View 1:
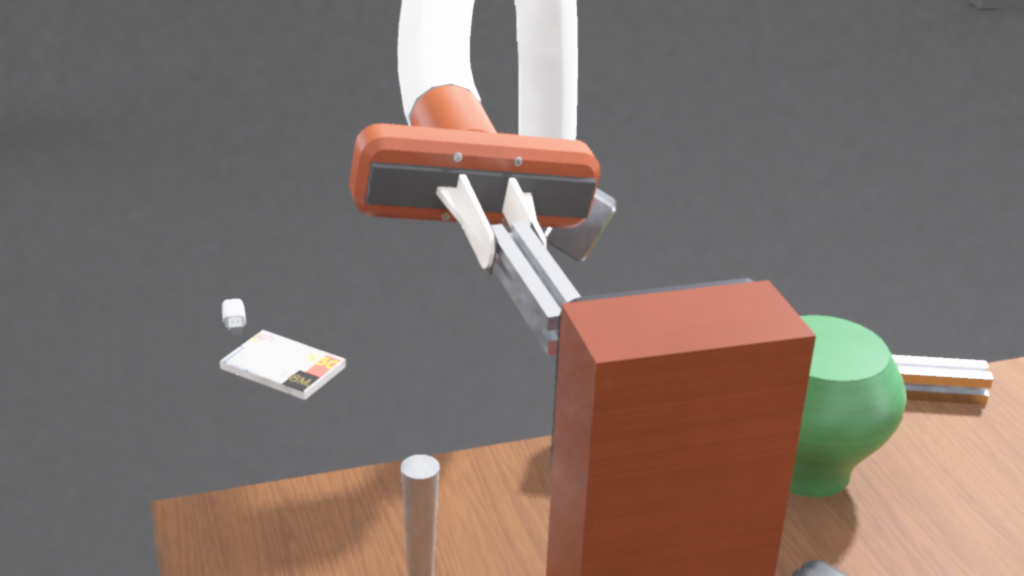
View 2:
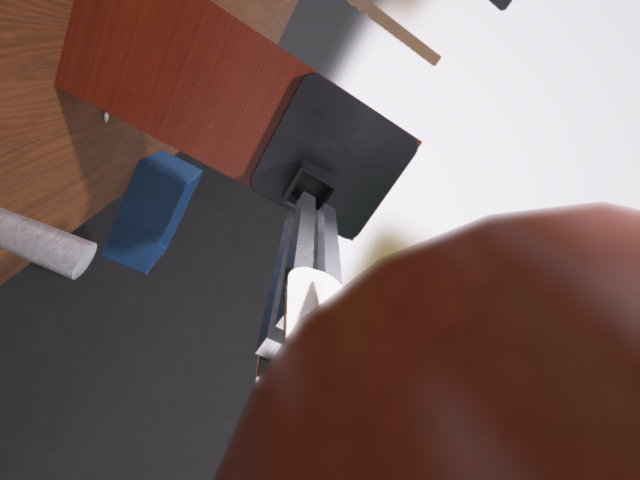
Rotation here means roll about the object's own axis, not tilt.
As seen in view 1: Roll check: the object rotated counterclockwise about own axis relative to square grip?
Yes

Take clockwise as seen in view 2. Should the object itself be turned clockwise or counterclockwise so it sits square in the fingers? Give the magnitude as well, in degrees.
10.9° counterclockwise

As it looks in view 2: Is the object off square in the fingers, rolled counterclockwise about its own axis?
No

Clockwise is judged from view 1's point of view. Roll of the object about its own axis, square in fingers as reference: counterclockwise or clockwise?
Counterclockwise
